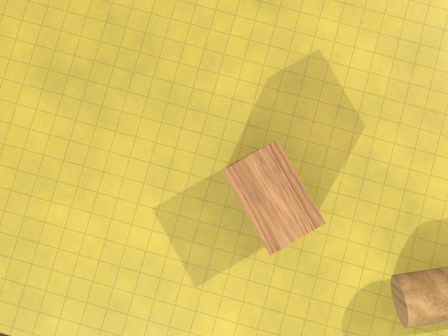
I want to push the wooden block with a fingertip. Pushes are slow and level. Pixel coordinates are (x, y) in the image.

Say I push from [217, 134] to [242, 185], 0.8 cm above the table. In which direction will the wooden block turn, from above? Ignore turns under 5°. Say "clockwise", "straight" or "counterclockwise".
counterclockwise

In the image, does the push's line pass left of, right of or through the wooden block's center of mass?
Left of it

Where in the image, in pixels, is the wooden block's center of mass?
[272, 194]

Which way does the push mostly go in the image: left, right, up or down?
down
